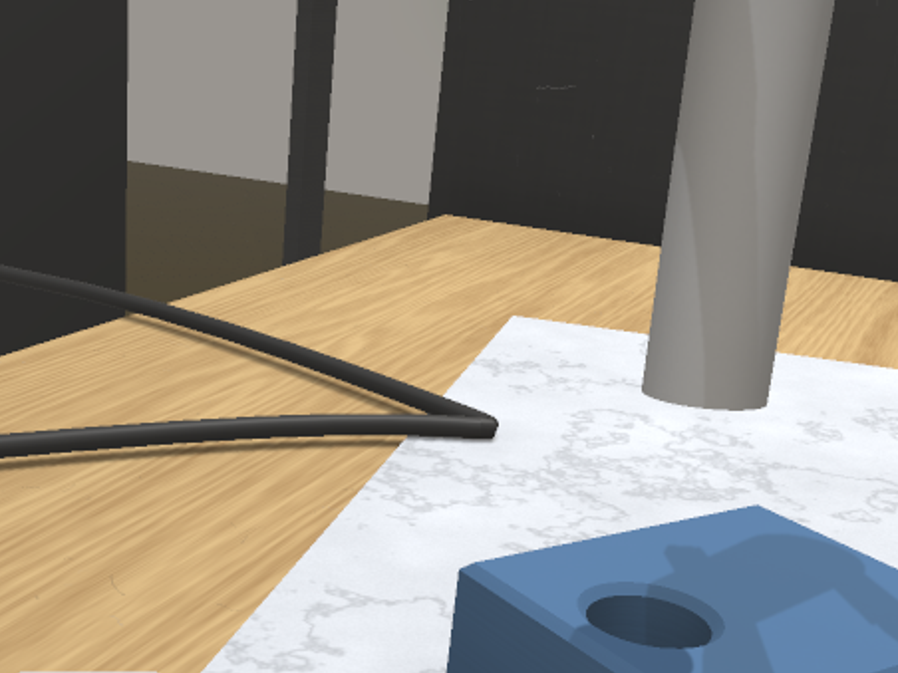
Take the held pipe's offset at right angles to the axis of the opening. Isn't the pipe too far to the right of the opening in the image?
Yes
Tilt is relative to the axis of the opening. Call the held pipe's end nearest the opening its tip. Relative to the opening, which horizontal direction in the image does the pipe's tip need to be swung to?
Left
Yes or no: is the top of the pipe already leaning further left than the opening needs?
yes
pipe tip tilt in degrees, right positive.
2.1
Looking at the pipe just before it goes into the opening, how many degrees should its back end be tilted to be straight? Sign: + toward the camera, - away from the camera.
+5.2°
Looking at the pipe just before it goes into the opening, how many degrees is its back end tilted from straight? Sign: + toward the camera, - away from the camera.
-5.2°
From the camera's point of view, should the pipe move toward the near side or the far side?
Toward the near side.
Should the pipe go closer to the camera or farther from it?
Closer
